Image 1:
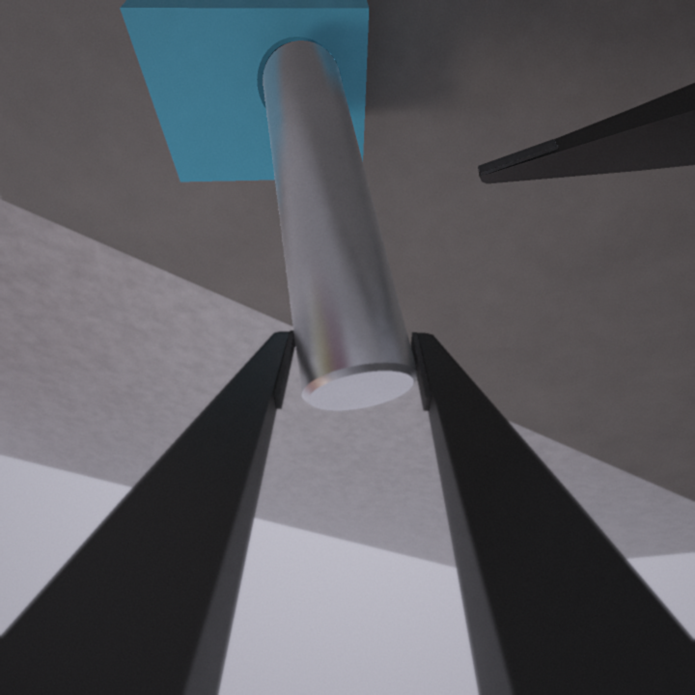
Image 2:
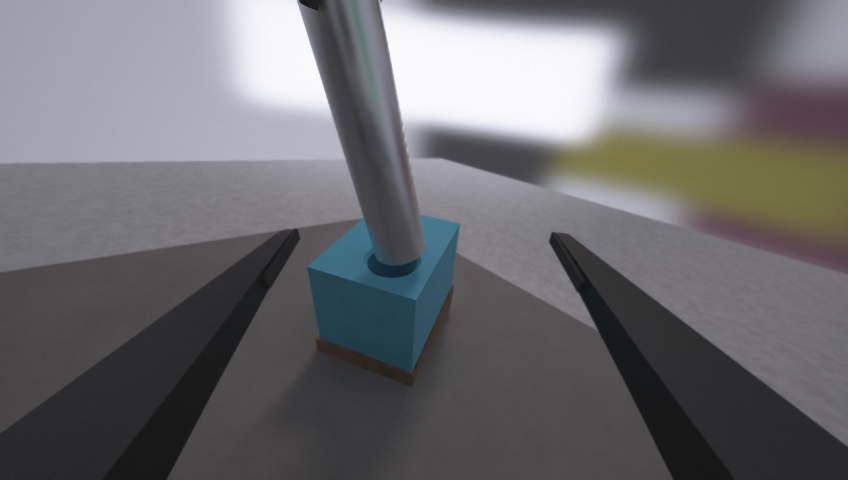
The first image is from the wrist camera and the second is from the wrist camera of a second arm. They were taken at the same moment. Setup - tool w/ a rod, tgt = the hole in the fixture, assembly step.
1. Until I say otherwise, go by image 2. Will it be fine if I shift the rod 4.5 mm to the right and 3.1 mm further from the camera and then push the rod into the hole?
No. That move goes the wrong way. Swing the rod's back end 12° to the right, pivoting on its leading end. Move the rod 4.5 mm to the left and 3.1 mm further from the camera. Then push it straight in.
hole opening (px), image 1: (300, 87)
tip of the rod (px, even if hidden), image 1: (301, 80)
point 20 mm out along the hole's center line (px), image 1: (299, 111)
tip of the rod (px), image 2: (400, 250)
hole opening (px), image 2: (392, 259)
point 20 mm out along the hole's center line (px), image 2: (392, 228)
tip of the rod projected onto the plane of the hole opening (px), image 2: (400, 262)
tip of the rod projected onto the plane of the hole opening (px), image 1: (301, 71)

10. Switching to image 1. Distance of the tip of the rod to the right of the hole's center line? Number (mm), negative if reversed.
0.4

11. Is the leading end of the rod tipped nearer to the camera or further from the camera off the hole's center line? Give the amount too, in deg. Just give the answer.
nearer, 10°

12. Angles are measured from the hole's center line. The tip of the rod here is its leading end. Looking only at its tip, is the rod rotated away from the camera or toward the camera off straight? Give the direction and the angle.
Toward the camera, 10°
